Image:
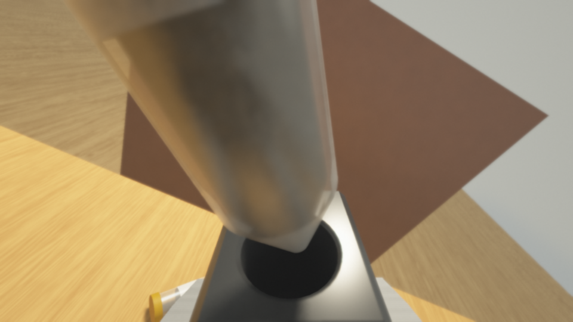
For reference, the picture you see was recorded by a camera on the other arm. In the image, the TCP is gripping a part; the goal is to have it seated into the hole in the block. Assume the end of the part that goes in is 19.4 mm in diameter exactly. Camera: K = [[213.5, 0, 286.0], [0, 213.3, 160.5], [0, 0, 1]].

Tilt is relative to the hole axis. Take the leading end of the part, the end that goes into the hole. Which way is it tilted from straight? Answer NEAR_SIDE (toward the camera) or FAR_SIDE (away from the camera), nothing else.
FAR_SIDE
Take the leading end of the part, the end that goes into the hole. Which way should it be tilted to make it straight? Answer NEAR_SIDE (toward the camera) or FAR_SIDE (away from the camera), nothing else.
NEAR_SIDE
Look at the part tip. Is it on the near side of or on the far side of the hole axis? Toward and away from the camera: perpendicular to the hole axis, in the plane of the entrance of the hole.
near side
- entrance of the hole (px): (289, 245)
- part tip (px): (297, 241)
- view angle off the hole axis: 39 degrees
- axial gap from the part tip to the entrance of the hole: 3.1 mm
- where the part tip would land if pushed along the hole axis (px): (296, 251)
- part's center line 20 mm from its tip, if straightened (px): (298, 156)
